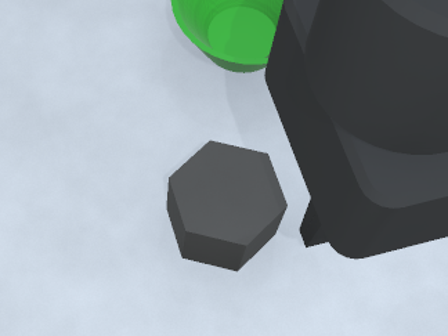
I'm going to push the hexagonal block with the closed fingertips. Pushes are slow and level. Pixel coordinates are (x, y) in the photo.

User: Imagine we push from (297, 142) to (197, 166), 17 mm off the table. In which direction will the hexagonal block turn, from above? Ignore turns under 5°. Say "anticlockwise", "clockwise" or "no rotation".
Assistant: anticlockwise
